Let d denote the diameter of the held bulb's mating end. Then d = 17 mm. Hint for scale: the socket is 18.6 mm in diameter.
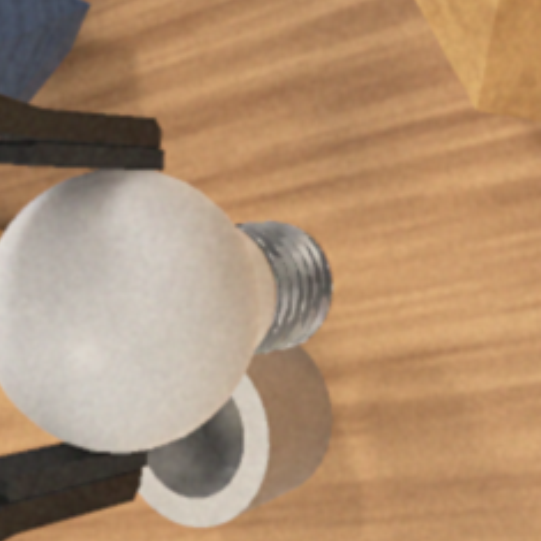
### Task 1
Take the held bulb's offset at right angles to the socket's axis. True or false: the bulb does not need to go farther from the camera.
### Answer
False
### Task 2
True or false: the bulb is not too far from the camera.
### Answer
True
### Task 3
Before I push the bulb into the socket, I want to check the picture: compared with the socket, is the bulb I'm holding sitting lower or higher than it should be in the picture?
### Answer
higher
